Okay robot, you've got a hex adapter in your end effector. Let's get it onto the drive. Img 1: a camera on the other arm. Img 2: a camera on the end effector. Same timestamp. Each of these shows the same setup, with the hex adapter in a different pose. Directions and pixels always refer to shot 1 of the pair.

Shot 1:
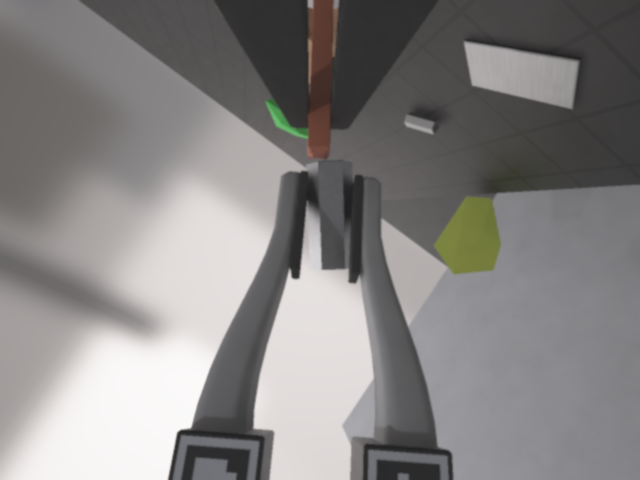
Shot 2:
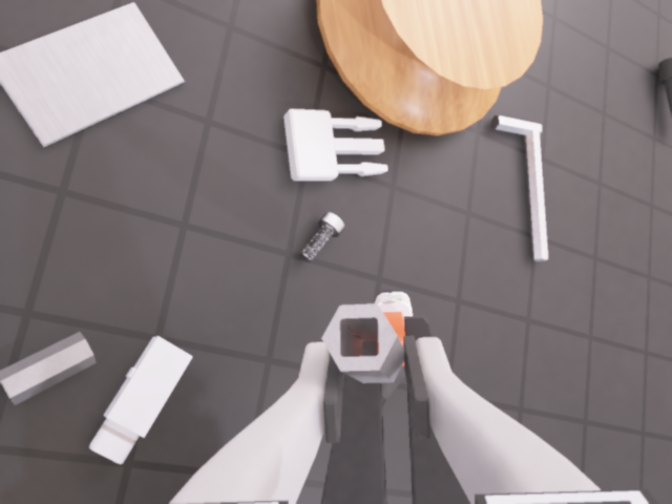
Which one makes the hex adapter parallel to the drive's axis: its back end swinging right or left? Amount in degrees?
Left, 4 degrees
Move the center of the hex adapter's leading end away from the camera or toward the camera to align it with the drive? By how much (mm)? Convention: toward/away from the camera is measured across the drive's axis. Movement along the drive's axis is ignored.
Away, 0.1 mm
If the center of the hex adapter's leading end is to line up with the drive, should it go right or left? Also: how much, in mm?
Left, 3.1 mm
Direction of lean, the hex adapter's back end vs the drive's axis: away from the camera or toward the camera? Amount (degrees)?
Away, 17 degrees
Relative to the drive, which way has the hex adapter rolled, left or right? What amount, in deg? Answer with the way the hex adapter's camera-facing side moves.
0 degrees

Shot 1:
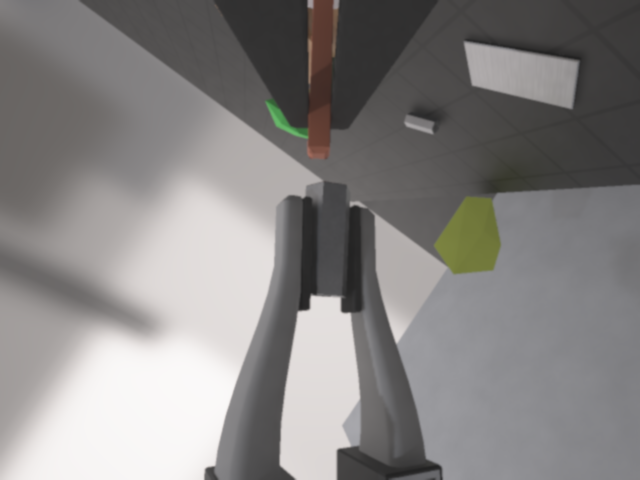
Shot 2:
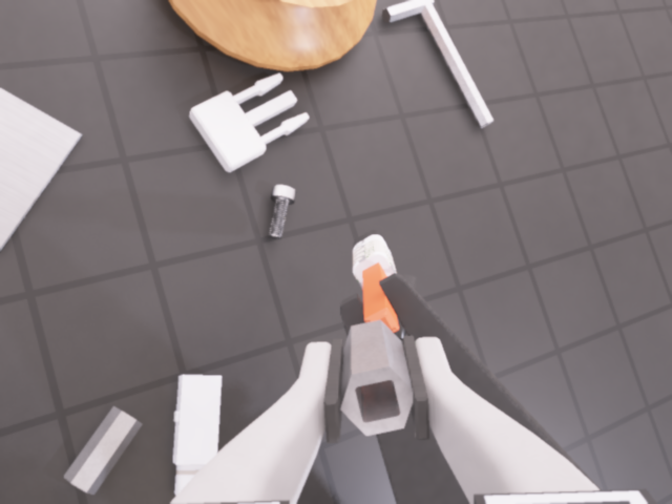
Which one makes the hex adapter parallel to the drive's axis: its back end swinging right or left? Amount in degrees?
Right, 2 degrees
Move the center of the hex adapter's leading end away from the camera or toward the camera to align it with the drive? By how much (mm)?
Away, 0.1 mm
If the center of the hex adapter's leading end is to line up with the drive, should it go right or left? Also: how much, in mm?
Left, 3.1 mm
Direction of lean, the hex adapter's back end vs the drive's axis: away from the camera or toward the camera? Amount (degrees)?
Away, 1 degree
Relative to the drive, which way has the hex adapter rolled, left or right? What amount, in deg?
Right, 16 degrees

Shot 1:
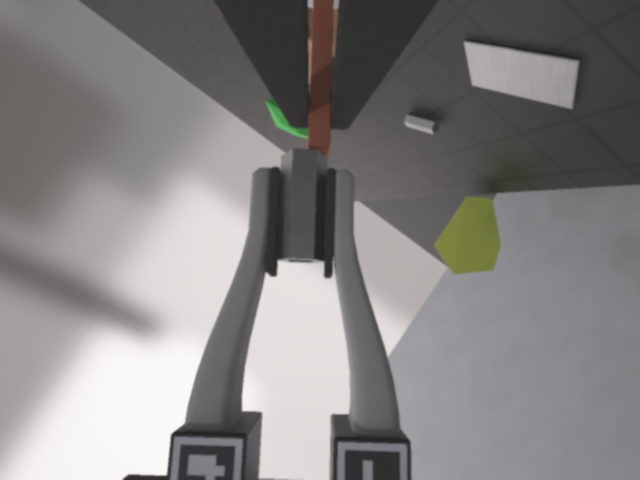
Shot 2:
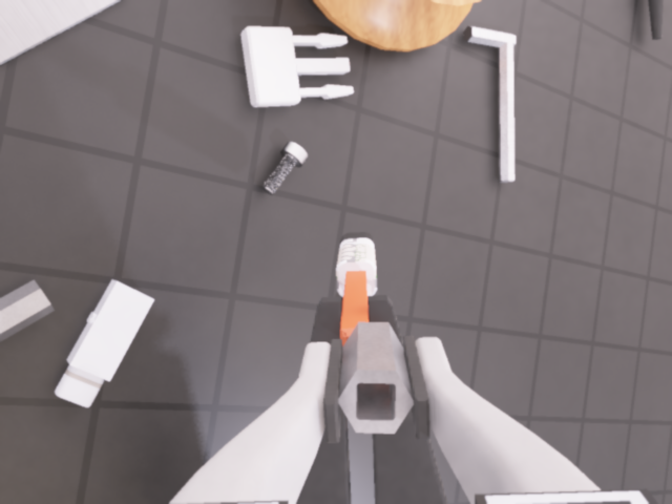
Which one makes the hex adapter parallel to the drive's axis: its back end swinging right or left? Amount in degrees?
0 degrees
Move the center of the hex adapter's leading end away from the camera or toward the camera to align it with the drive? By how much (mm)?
Away, 0.6 mm
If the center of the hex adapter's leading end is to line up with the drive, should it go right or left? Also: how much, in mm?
Right, 4.0 mm
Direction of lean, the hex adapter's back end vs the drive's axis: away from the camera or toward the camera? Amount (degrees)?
Away, 3 degrees
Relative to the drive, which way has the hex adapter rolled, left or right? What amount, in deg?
Right, 3 degrees

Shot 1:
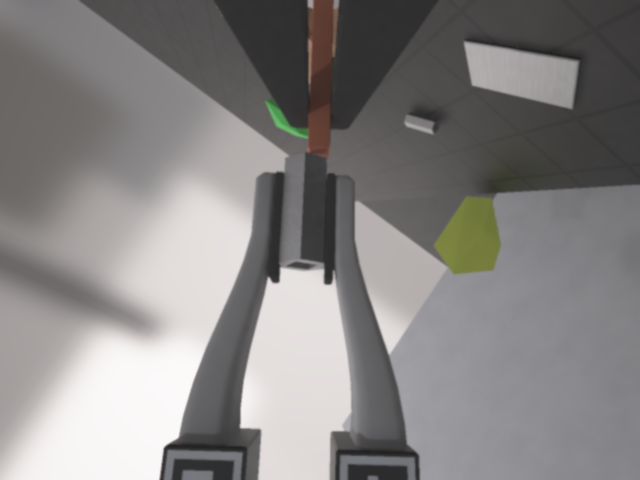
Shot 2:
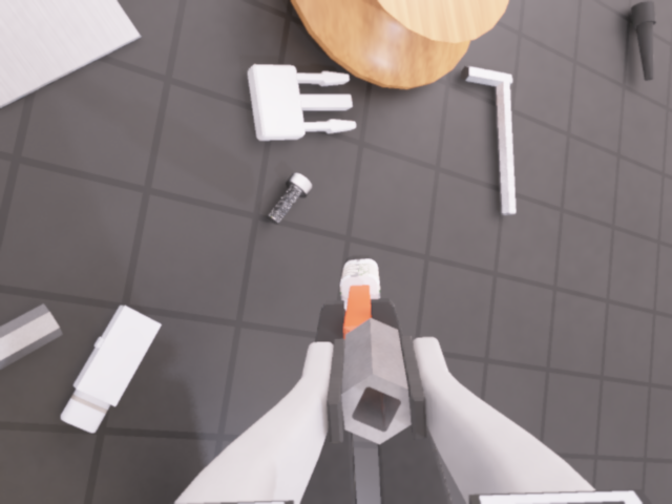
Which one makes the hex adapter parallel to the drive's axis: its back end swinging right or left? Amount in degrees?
0 degrees
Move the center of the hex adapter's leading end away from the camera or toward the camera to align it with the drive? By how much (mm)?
Away, 0.4 mm
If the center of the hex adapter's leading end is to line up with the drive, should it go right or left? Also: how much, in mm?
Right, 3.3 mm
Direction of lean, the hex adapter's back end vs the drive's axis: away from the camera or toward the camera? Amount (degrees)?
Toward, 5 degrees
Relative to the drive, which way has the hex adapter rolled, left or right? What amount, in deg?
Right, 28 degrees

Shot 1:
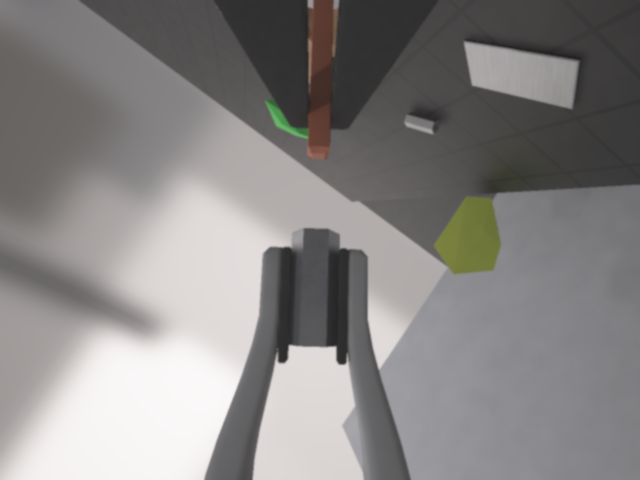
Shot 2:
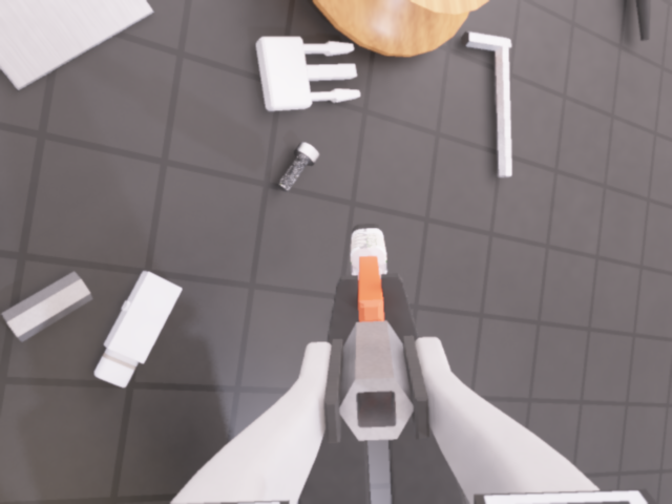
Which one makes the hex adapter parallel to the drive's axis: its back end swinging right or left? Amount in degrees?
0 degrees
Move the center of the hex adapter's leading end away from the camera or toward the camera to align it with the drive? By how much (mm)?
0.0 mm
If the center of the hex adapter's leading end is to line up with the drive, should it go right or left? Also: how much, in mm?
0.0 mm
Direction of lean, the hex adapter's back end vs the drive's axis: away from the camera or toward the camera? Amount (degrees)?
0 degrees
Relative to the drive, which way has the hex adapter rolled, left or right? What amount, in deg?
0 degrees

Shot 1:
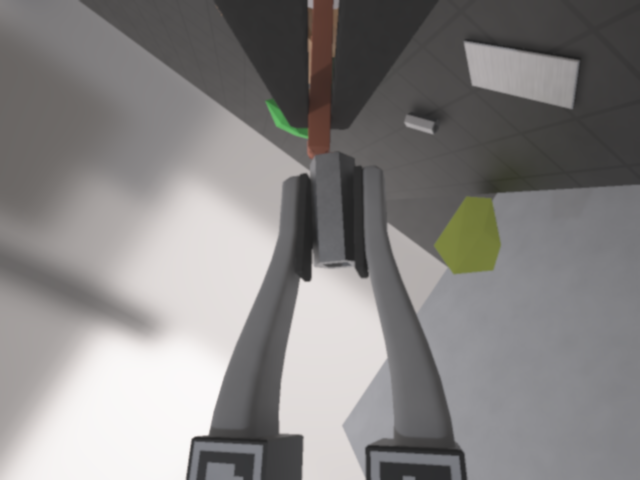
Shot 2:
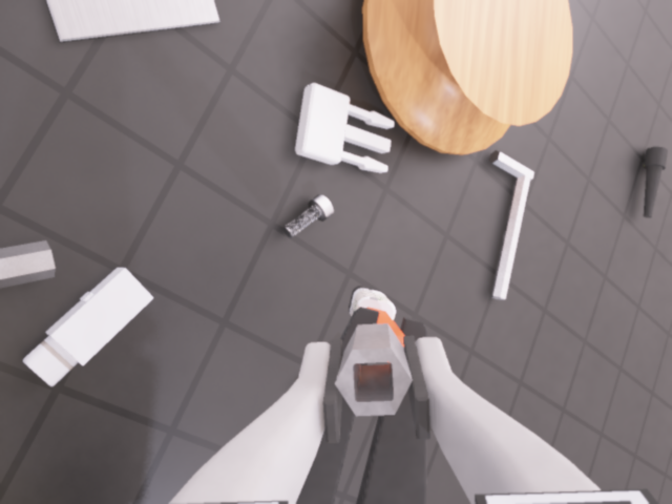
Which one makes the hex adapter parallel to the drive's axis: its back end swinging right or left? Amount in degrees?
Left, 4 degrees
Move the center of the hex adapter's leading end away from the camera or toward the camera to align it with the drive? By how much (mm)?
Away, 0.6 mm
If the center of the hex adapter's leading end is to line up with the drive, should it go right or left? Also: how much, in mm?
Left, 3.8 mm
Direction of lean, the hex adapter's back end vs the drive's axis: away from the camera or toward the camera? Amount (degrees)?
Toward, 1 degree
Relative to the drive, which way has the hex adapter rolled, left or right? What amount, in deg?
Left, 17 degrees
